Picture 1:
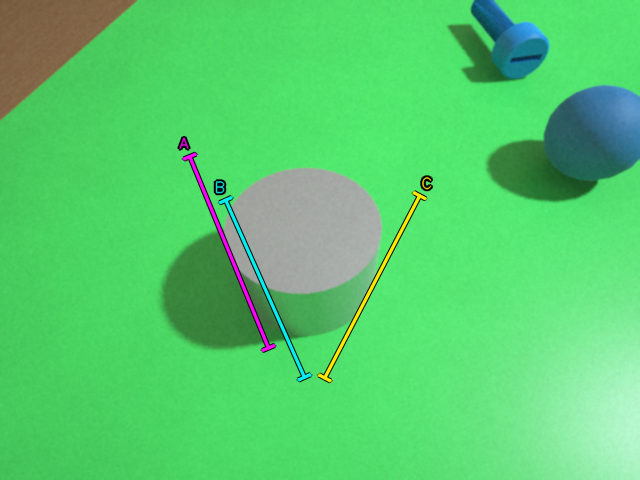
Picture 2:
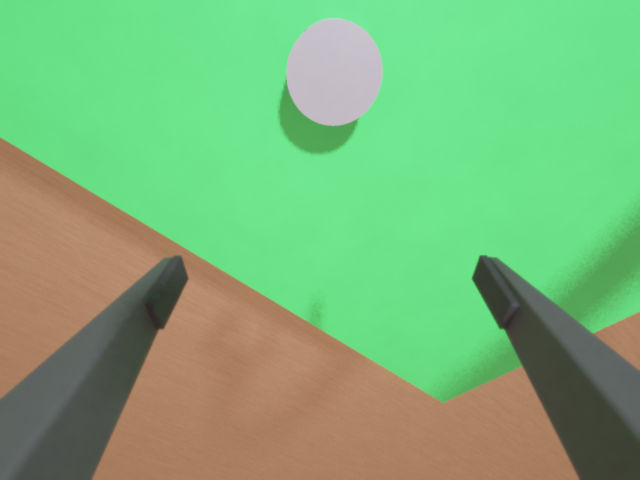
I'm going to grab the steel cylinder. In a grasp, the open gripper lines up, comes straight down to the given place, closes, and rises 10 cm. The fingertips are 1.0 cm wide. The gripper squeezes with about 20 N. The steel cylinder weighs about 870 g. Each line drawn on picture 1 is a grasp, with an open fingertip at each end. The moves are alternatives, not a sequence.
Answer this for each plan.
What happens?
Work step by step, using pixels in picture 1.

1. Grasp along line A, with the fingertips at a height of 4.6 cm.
Open fingertips: (189, 156) and (268, 347)
Way in: clear.
Between the pads: nothing. They close 0.9 cm short of it.
Answer: The fingers miss it, and close on air.

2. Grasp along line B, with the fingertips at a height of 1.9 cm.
Open fingertips: (225, 200) and (304, 377)
Way in: clear.
The fingers overlap it by 1.9 cm from their tips.
They meet a corner or a slope.
That's too steep for friction to hold.
Answer: It slips out as the fingers close.
